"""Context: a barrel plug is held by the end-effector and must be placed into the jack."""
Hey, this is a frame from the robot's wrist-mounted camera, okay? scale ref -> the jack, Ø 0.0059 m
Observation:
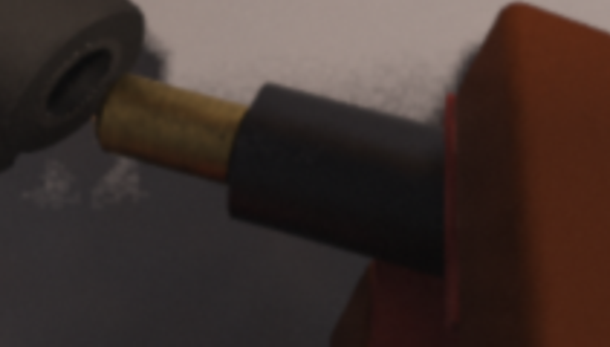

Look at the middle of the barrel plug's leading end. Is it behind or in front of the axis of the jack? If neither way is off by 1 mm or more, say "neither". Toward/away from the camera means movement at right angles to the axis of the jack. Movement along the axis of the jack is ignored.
Behind
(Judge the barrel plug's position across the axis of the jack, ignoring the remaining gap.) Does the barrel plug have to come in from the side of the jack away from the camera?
Yes
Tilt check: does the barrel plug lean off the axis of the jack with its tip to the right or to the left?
Left
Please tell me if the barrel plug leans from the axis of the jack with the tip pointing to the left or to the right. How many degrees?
26 deg left
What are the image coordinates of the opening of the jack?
(79, 82)
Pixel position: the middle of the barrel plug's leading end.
(106, 109)
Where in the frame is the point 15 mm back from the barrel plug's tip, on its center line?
(306, 164)
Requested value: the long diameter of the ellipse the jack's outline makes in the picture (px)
89
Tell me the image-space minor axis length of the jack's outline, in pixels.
36
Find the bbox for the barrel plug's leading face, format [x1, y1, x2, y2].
[94, 82, 118, 137]
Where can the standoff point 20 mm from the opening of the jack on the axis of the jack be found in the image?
(279, 282)
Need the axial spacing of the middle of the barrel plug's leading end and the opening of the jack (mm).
2.0
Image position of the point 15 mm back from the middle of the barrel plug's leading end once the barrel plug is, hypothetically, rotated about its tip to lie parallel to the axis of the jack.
(253, 256)
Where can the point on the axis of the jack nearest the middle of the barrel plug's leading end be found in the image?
(97, 100)
